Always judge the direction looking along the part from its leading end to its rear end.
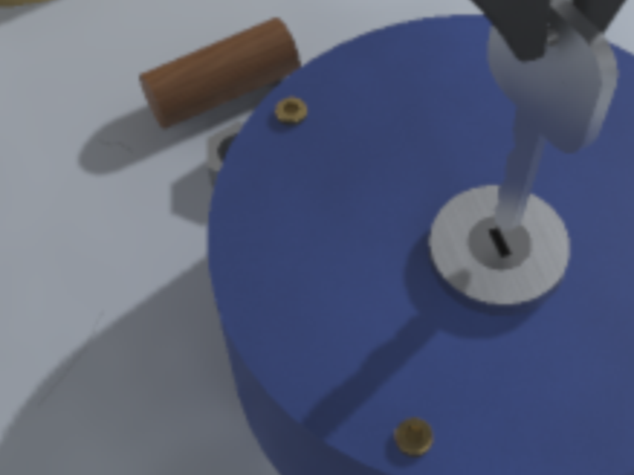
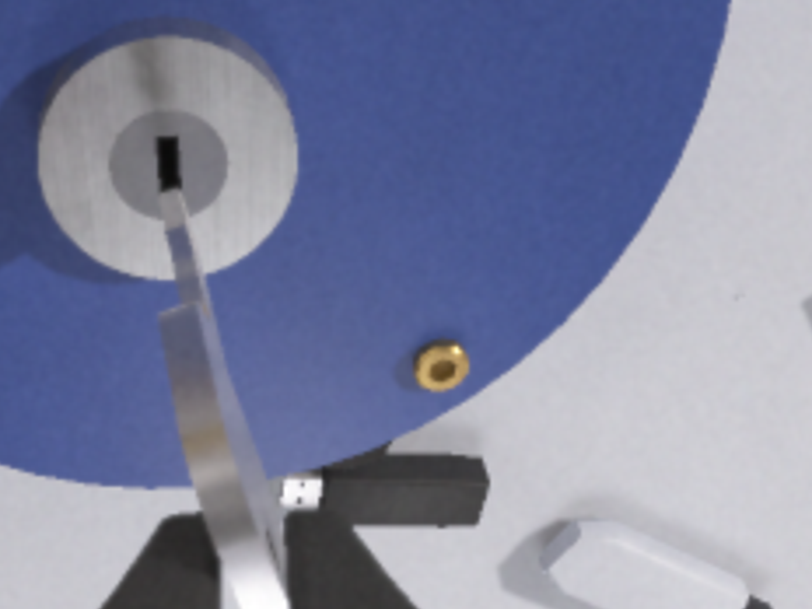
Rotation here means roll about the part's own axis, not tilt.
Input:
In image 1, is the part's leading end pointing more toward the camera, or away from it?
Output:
away
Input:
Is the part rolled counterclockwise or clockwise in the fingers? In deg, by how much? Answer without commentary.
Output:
15° clockwise
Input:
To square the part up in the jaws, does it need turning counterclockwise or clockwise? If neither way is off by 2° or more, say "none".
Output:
counterclockwise
